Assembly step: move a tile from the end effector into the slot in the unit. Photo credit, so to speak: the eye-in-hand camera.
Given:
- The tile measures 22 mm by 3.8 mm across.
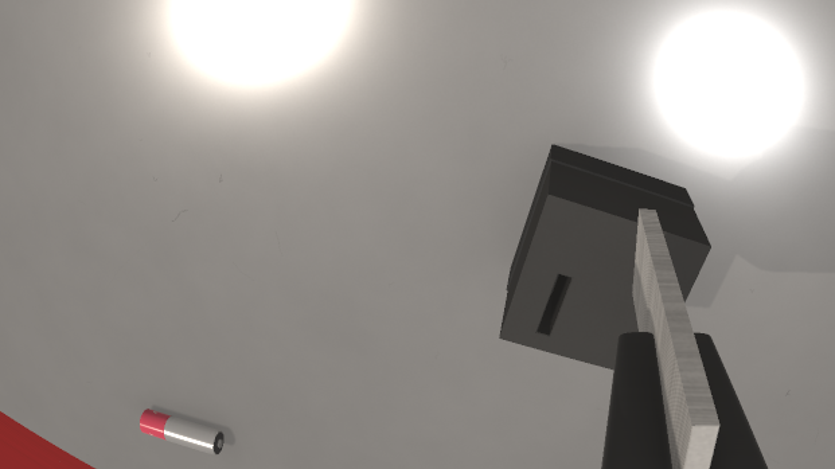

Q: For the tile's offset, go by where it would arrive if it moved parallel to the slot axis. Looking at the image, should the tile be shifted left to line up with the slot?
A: Yes
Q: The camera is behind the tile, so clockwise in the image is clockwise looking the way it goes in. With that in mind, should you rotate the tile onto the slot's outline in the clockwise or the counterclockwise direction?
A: Rotate it in the clockwise direction.
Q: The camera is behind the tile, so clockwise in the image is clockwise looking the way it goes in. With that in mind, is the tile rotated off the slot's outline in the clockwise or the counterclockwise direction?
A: It's rotated off in the counterclockwise direction.
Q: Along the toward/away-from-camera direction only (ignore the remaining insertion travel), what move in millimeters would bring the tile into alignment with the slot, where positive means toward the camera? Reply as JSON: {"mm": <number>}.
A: {"mm": -37}
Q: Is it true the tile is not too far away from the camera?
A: Yes
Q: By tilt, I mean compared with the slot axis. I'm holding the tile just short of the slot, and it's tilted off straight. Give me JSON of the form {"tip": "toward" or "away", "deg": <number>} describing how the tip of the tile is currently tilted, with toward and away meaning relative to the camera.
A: {"tip": "toward", "deg": 1.7}
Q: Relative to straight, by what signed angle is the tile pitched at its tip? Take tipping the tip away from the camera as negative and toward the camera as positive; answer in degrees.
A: +1.7°
